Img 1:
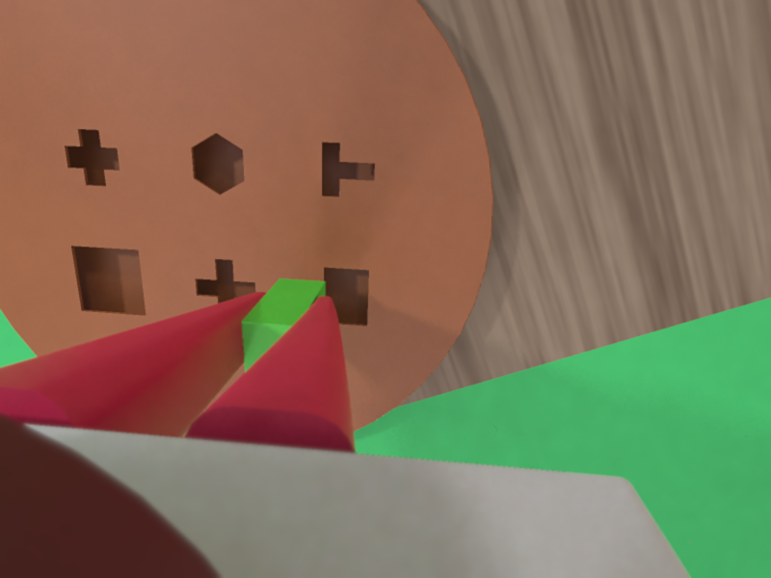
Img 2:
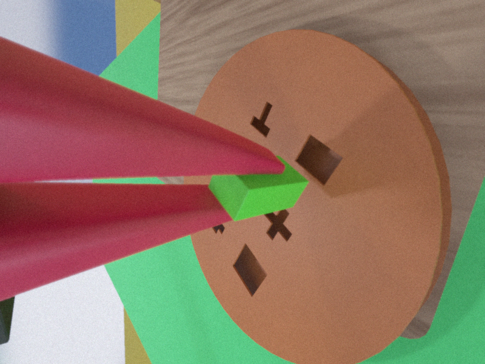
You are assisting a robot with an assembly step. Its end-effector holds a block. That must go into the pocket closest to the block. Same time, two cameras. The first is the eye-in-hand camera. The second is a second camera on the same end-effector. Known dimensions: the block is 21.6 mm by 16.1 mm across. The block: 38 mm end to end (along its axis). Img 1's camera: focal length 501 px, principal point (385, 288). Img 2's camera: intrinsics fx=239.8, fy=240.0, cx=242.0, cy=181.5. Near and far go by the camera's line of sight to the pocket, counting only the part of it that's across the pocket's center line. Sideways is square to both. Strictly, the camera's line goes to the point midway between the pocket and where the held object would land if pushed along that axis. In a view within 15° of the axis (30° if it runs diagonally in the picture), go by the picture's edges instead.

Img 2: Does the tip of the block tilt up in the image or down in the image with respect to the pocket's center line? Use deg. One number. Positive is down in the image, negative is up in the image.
-1.4
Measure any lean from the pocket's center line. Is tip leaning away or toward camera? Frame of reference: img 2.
away
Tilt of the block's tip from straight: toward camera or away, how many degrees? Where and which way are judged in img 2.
Away, 1.6°
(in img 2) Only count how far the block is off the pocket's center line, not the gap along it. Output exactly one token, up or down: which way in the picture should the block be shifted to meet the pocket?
up
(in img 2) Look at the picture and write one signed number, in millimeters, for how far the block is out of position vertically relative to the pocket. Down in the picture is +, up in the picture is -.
+10.2 mm
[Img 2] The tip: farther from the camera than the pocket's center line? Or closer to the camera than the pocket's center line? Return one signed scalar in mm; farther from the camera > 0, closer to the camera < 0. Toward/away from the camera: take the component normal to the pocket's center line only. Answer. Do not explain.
8.0
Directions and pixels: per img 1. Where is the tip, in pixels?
(303, 308)
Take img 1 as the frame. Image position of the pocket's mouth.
(346, 297)
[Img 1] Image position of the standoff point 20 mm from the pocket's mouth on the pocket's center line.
(336, 316)
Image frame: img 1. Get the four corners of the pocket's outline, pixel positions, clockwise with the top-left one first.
(323, 267), (369, 270), (367, 326), (323, 323)
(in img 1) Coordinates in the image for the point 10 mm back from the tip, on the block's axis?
(296, 319)
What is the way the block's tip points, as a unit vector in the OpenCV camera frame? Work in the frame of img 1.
[0.09, -0.34, 0.94]
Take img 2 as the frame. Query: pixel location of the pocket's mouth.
(316, 159)
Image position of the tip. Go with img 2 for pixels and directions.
(286, 180)
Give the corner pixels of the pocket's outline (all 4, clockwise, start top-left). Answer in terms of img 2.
(309, 133), (343, 157), (323, 186), (294, 160)
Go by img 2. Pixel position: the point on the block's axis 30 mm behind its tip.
(241, 186)
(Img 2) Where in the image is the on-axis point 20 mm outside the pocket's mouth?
(291, 159)
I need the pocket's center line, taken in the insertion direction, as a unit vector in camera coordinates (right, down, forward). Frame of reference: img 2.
[0.77, -0.06, 0.64]
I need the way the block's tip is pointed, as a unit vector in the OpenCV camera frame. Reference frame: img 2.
[0.75, -0.08, 0.66]
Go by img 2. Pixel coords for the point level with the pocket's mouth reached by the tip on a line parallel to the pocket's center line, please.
(304, 179)
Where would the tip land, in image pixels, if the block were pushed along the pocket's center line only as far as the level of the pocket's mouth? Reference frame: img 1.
(312, 294)
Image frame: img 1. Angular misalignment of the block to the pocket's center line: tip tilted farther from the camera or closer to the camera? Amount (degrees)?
Closer, 1.9°
